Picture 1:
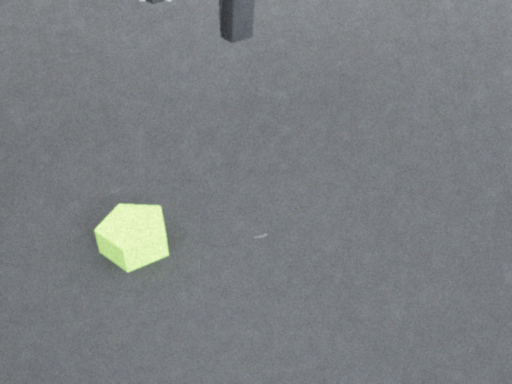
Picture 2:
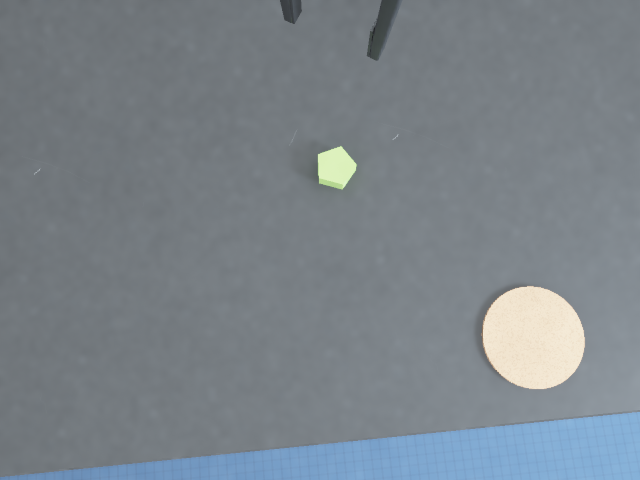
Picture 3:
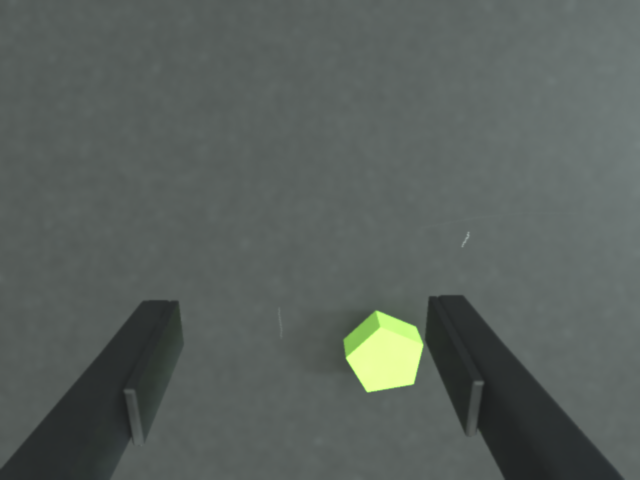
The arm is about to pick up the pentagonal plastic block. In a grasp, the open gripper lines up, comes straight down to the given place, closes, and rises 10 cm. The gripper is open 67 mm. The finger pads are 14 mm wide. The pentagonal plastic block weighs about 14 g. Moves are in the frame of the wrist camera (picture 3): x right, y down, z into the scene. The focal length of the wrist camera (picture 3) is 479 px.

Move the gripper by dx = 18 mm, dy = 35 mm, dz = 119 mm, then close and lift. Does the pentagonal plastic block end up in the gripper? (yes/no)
no
